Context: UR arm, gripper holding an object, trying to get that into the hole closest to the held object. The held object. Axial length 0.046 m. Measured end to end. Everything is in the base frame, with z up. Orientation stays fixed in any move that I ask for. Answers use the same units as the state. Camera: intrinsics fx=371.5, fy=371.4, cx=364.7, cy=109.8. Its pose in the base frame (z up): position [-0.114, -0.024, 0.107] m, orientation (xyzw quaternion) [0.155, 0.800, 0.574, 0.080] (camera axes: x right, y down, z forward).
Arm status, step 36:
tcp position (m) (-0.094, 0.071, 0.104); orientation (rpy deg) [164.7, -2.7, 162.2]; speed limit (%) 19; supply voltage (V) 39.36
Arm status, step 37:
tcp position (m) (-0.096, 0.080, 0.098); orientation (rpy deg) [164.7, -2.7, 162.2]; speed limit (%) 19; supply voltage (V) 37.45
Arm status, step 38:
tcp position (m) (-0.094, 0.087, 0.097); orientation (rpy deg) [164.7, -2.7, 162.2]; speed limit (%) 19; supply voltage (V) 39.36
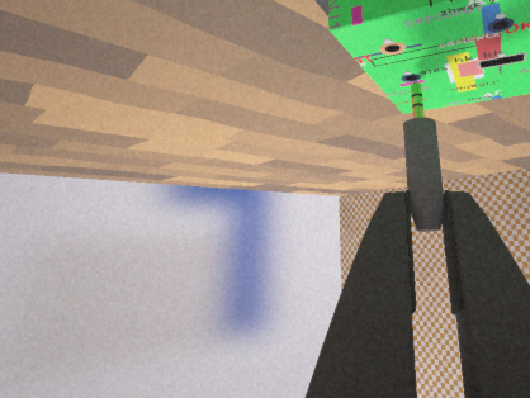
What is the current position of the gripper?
(-0.094, 0.087, 0.097)

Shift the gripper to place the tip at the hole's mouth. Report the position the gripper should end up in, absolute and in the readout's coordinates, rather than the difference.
(-0.093, 0.085, 0.095)
